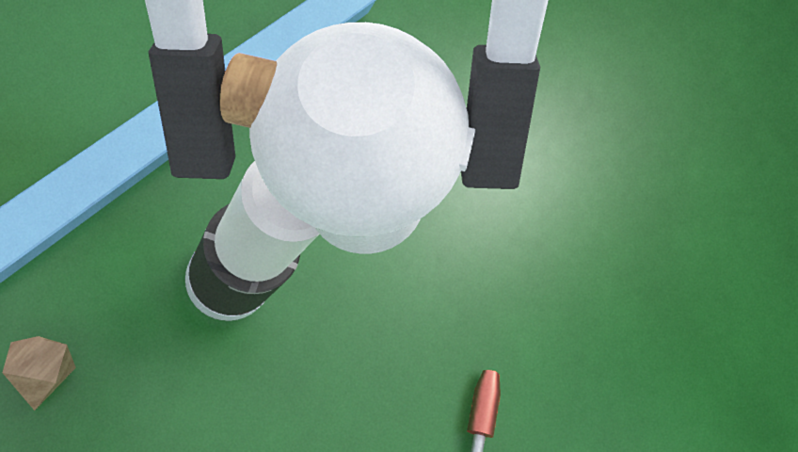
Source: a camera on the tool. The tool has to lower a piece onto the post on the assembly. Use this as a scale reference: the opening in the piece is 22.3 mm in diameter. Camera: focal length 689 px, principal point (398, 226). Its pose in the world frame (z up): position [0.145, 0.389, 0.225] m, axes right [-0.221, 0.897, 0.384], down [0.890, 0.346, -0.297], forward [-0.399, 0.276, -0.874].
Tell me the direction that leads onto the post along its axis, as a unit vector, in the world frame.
[0.00, 0.00, -1.00]

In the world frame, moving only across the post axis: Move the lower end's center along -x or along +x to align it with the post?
+x

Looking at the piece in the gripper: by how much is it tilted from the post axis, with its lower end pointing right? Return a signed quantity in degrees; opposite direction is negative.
22

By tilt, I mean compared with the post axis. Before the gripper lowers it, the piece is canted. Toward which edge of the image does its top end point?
Left

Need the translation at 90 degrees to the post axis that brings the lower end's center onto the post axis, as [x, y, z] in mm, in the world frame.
[1.9, -14.6, 0.0]

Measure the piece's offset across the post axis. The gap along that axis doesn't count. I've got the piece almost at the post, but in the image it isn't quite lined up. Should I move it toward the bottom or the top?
top

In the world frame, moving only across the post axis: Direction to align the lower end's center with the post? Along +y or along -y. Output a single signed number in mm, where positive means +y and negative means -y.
-14.6
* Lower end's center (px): (365, 197)
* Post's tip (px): (292, 191)
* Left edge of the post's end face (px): (252, 186)
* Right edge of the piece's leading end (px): (424, 197)
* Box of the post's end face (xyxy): [252, 154, 330, 230]
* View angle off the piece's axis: 21°
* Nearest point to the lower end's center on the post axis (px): (300, 180)
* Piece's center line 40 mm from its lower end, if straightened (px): (446, 118)
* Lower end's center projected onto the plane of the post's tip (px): (354, 207)
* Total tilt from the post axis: 22°
